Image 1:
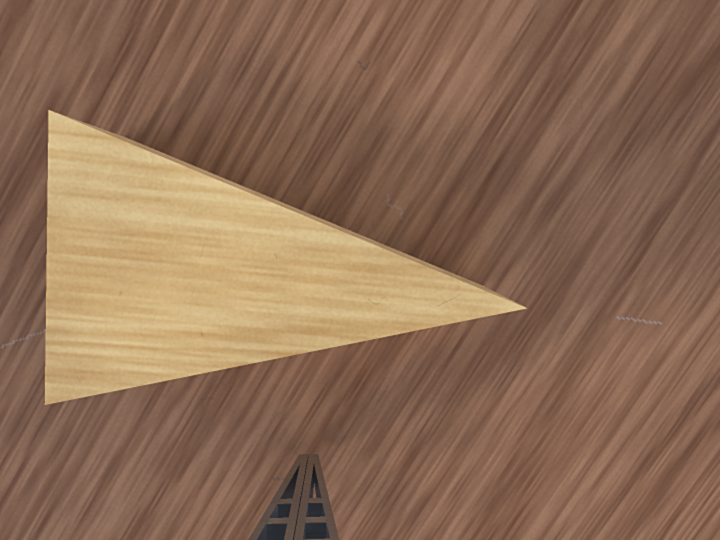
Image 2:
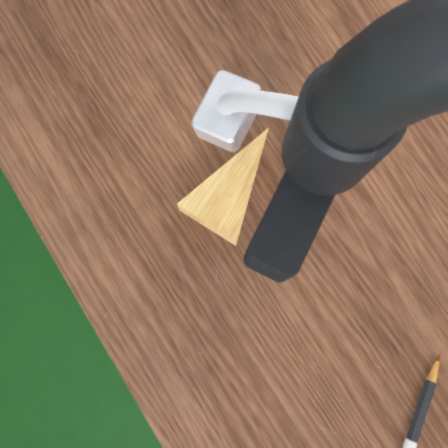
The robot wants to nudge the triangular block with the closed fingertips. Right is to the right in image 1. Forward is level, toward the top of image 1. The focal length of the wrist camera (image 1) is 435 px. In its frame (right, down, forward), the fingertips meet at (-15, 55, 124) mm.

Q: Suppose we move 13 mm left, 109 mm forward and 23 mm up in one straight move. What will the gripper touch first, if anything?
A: The triangular block

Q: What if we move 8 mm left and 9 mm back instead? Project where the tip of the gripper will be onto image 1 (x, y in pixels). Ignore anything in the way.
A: (281, 492)
